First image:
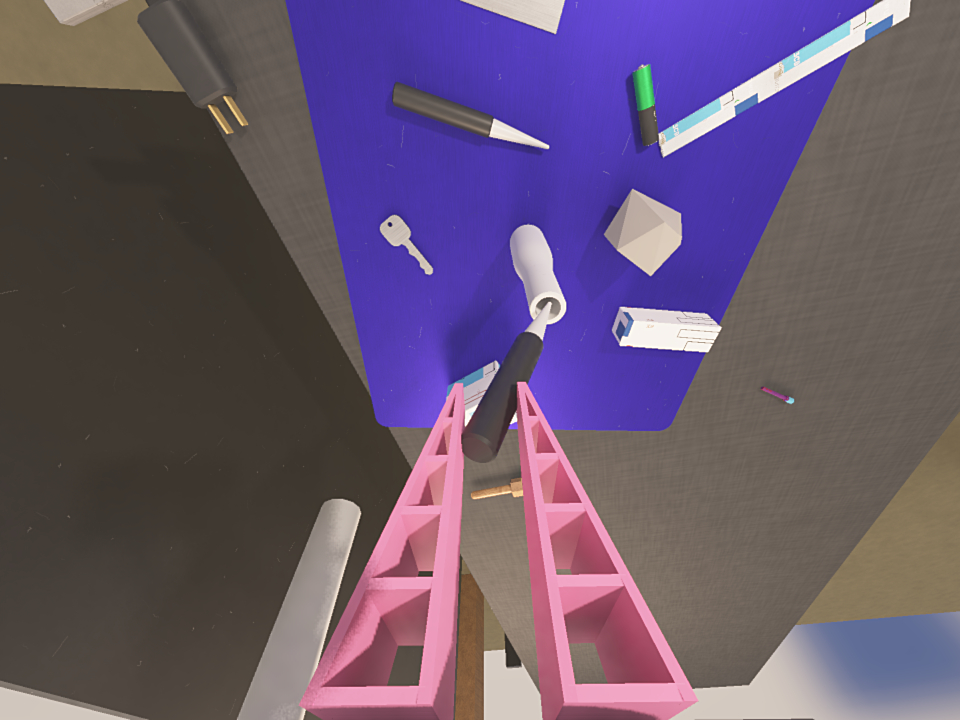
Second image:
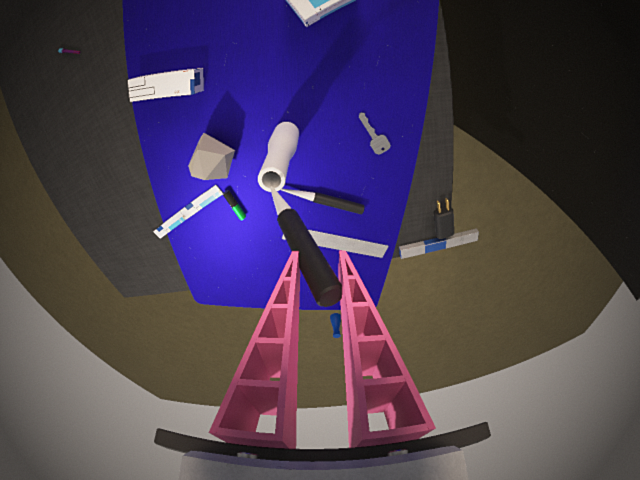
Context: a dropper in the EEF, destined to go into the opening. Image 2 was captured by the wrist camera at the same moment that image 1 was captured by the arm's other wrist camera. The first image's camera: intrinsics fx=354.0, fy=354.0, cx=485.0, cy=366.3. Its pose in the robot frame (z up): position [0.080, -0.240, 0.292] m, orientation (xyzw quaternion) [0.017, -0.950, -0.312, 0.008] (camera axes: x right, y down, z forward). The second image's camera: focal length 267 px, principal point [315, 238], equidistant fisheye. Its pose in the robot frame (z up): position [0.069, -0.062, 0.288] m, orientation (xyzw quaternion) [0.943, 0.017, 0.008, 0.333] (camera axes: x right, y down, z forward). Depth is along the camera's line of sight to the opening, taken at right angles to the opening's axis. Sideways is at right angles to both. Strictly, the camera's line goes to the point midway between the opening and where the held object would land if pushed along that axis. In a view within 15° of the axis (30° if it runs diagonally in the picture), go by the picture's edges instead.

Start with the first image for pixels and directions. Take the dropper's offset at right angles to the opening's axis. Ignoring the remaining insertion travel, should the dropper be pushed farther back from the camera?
Yes.

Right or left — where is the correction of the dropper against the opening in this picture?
Left

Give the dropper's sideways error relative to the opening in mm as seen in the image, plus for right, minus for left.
+1.6 mm
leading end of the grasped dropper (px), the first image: [549, 303]
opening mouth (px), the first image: [548, 308]
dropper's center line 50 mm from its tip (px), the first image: [524, 352]
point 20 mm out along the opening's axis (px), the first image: [553, 326]
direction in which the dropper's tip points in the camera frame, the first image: [0.35, -0.56, 0.75]
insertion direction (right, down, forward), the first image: [-0.01, -0.59, 0.80]
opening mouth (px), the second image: [271, 180]
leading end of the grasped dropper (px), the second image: [271, 187]
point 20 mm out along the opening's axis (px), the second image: [267, 193]
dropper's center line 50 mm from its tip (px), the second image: [291, 224]
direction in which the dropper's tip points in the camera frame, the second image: [-0.36, -0.58, 0.73]
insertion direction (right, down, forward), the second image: [0.00, -0.63, 0.78]
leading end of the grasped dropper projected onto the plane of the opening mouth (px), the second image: [272, 185]
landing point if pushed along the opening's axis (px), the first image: [548, 301]

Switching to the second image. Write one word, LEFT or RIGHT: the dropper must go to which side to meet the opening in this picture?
LEFT

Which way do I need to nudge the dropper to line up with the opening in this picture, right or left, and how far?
Left, 1.7 mm
